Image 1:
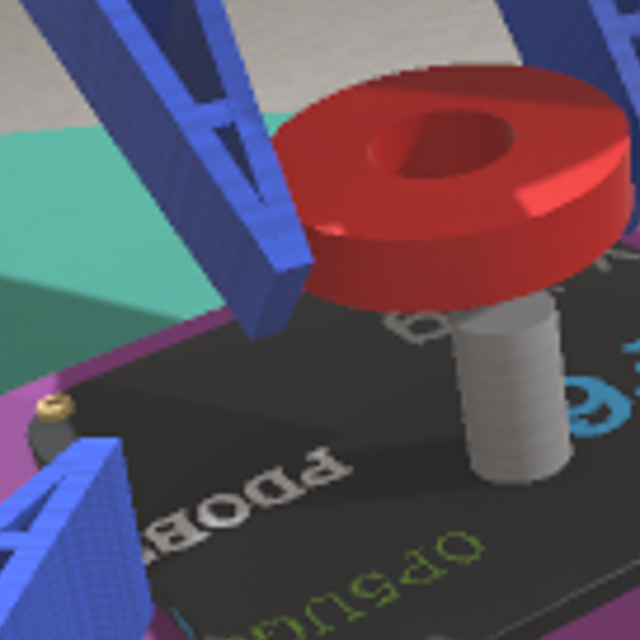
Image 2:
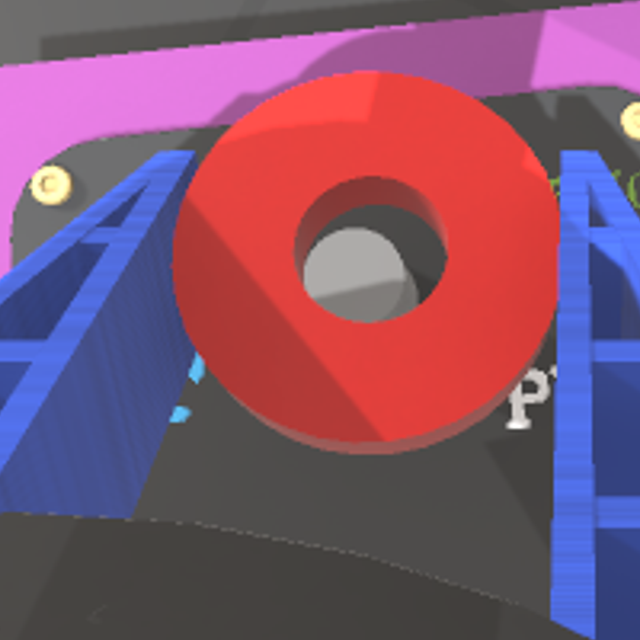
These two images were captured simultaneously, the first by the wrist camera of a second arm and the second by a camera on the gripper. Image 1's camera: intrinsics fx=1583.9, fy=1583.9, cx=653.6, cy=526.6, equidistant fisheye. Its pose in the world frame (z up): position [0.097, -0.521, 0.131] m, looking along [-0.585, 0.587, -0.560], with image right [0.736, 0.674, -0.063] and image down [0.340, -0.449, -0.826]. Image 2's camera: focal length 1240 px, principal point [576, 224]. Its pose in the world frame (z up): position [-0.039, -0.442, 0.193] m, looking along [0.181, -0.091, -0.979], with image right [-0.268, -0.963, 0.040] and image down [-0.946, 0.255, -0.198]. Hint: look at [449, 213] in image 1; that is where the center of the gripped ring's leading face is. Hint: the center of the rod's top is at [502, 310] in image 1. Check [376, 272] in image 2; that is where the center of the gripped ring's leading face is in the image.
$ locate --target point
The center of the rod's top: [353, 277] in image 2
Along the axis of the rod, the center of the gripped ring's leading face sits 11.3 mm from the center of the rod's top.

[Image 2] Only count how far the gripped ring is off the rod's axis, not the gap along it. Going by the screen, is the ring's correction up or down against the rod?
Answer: The correction is up on the screen.

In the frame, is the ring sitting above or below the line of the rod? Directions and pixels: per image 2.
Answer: Below

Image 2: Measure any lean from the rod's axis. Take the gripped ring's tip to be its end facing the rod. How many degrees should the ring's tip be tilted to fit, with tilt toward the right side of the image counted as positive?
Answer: 3°

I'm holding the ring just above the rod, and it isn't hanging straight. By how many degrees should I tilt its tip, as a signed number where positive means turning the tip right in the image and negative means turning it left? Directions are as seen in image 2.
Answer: 3°

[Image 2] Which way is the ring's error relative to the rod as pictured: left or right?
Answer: Right

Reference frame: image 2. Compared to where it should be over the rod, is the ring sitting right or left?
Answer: right

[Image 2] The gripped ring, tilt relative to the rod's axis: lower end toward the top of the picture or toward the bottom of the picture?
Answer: down
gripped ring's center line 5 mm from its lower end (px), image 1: [444, 168]
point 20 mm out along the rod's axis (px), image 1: [480, 123]
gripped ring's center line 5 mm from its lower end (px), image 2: [373, 257]
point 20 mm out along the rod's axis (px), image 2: [323, 243]
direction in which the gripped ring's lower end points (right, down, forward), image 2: [-0.09, 0.32, 0.94]
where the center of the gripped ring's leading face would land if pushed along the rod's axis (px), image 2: [389, 289]
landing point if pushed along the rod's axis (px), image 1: [463, 317]

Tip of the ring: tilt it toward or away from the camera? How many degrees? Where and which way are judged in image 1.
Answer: Toward, 8°

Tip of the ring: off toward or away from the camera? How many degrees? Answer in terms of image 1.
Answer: Away, 8°
